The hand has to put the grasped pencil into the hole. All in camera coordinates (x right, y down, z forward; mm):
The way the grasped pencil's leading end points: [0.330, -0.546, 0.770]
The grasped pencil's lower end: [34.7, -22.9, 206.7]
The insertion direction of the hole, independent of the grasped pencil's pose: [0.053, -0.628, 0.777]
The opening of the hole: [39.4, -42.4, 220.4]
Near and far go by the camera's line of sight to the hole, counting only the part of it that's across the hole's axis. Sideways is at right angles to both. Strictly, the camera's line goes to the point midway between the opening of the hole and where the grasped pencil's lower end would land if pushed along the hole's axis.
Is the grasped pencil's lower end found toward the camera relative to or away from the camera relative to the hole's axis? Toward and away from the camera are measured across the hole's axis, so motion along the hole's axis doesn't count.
away
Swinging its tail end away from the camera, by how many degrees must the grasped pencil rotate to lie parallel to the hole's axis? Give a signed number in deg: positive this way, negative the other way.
+7
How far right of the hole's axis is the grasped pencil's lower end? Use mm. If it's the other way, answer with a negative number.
-4.9
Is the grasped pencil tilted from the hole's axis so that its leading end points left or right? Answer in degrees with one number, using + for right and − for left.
+15
